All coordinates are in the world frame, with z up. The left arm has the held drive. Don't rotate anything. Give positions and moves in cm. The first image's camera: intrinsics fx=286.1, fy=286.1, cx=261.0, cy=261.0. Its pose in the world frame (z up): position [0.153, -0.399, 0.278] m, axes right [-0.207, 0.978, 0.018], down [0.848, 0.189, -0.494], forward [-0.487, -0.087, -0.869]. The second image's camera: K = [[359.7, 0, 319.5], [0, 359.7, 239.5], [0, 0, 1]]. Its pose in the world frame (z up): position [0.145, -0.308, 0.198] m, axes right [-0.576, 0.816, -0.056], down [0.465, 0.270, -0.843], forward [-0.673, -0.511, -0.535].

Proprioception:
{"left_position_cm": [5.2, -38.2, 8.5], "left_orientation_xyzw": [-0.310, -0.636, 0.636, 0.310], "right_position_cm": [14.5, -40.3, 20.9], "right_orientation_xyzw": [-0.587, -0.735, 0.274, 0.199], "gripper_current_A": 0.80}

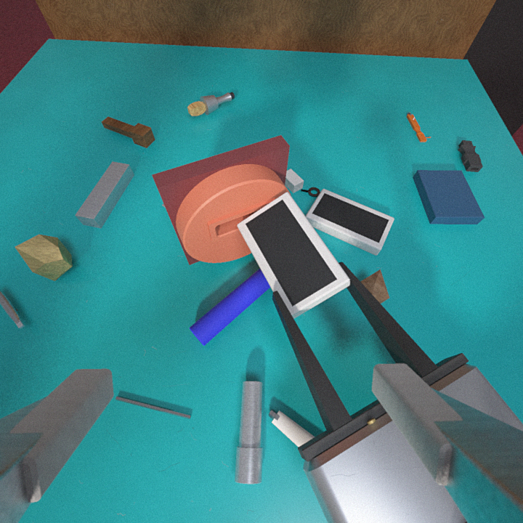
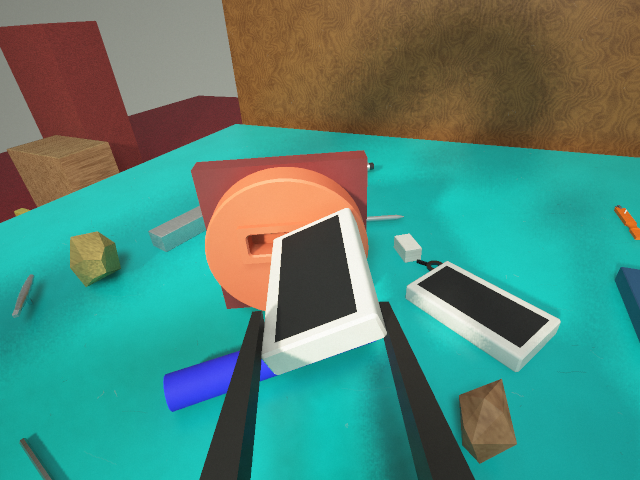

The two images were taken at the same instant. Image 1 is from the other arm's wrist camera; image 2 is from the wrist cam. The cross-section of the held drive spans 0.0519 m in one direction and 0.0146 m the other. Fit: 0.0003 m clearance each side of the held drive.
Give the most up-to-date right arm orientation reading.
[-0.587, -0.735, 0.274, 0.199]
